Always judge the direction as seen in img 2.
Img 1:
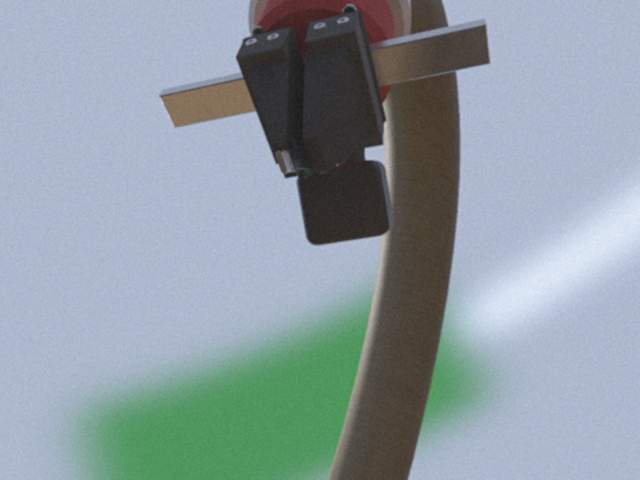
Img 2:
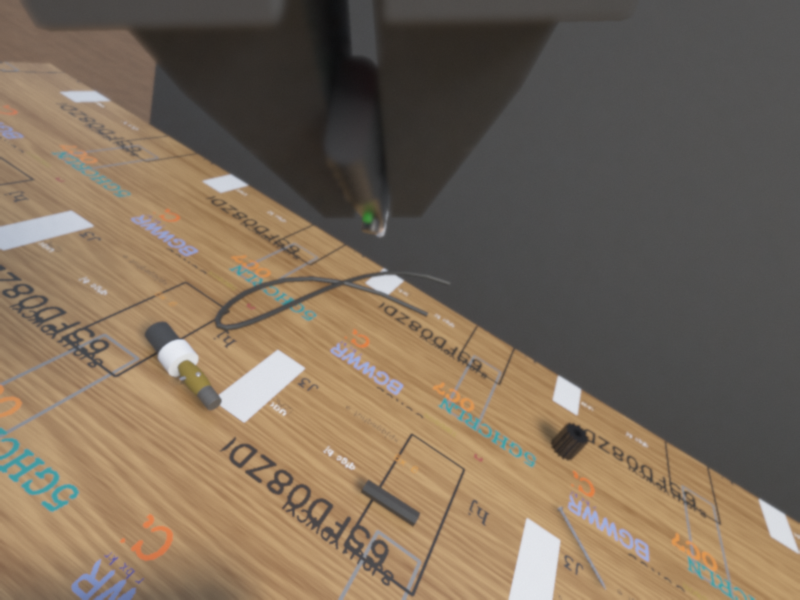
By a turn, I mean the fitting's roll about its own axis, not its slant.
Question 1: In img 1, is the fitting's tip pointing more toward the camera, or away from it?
Toward

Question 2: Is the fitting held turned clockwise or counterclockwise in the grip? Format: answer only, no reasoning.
Clockwise
